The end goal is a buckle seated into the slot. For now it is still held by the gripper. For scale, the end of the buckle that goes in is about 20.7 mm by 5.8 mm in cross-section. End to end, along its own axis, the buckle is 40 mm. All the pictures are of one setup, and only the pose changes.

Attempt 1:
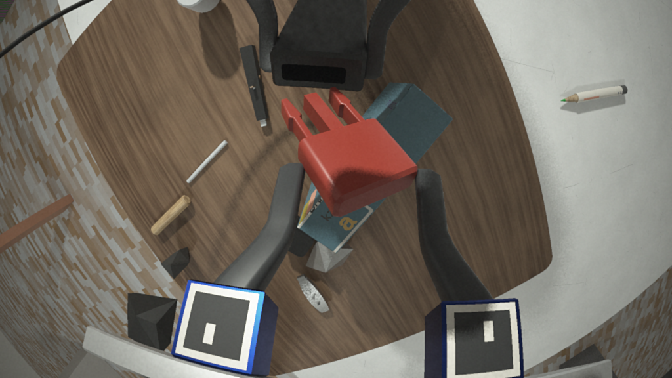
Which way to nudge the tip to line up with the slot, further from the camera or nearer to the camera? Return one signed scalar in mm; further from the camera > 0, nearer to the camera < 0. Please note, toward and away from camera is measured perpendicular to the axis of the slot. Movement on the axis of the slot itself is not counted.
-2.7
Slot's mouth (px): (313, 73)
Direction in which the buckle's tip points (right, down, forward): [-0.48, -0.73, 0.49]
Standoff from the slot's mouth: 11.0 mm

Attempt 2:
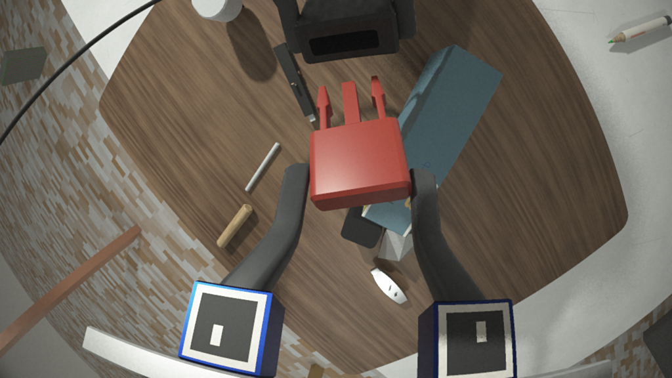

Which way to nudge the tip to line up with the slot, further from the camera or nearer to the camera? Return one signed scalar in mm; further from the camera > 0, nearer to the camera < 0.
-11.3

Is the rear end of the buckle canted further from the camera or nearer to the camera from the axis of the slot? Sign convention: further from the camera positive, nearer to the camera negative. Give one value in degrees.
4
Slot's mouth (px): (343, 42)
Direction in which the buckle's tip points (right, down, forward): [-0.05, -0.87, 0.49]
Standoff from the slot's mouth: 8.4 mm

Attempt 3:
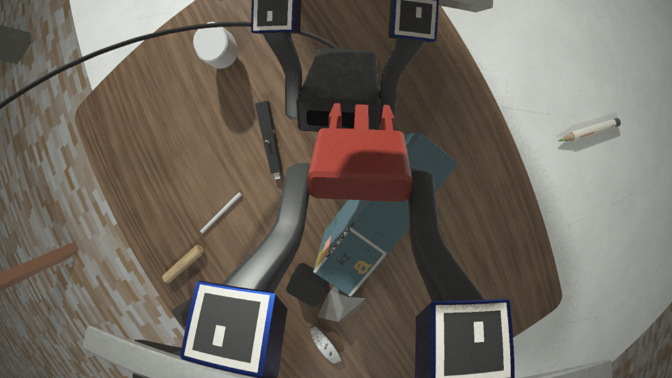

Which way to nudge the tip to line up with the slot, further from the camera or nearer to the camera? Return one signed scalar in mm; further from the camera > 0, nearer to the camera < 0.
9.4

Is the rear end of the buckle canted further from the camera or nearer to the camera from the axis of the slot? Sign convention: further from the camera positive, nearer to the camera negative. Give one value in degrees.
-2
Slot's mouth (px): (334, 119)
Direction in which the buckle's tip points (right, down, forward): [0.09, -0.66, 0.75]
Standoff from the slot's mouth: 8.8 mm

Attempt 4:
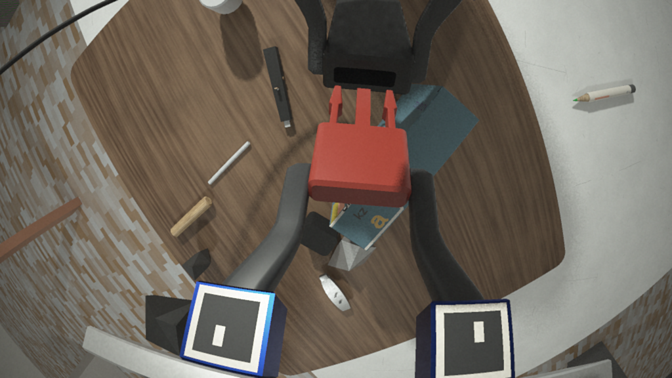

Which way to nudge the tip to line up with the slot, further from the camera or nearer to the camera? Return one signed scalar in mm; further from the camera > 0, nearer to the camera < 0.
0.0

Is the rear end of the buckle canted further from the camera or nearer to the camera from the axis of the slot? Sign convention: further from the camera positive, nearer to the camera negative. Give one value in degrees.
0
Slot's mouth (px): (364, 77)
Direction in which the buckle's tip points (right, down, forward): [0.09, -0.81, 0.57]
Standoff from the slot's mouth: 10.4 mm

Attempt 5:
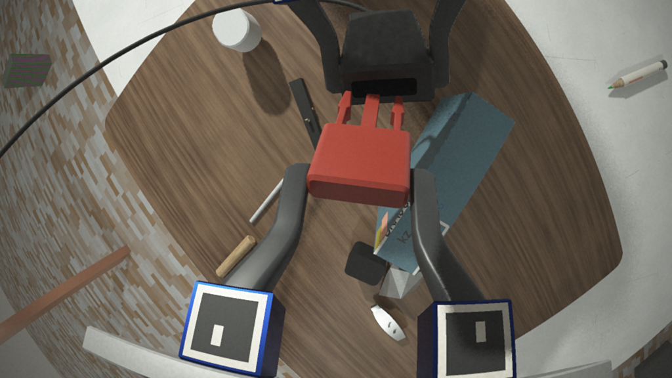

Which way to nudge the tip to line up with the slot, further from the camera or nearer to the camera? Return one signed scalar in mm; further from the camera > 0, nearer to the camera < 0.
-3.0

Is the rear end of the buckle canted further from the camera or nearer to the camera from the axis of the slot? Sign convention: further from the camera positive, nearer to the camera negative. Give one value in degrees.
0
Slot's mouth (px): (384, 88)
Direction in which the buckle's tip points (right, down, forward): [0.19, -0.76, 0.62]
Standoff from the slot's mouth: 3.2 mm

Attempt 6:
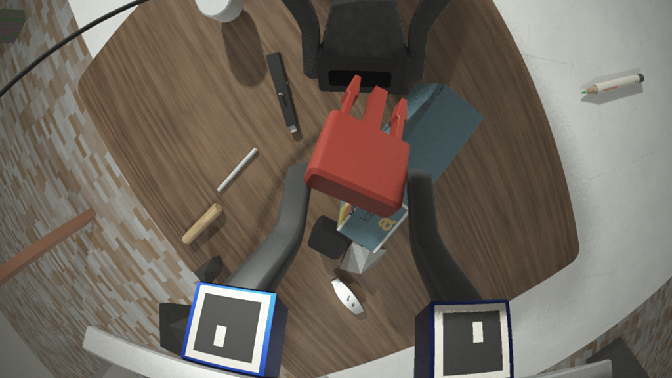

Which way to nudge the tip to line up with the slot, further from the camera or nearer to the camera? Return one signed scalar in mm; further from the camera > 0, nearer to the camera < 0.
0.7

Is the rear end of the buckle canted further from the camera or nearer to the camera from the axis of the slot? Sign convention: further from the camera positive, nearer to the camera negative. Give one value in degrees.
2
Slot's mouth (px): (359, 78)
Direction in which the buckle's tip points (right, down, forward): [0.25, -0.82, 0.52]
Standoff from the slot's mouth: 9.3 mm

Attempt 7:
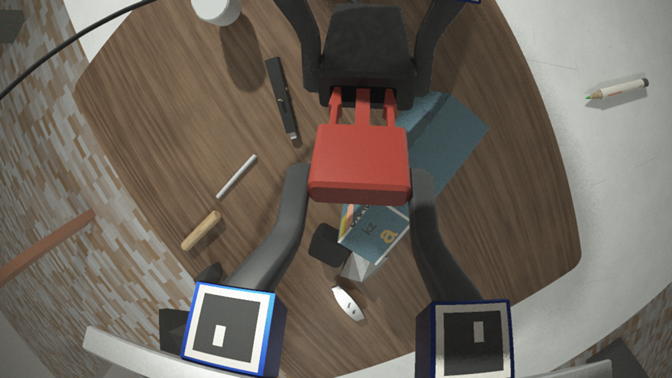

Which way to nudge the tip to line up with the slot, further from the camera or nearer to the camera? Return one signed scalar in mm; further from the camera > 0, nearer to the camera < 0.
0.0

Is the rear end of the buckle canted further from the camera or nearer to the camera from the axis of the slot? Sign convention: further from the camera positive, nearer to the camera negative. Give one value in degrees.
0
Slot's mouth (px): (363, 94)
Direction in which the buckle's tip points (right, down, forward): [0.09, -0.81, 0.57]
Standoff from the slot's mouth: 0.2 mm
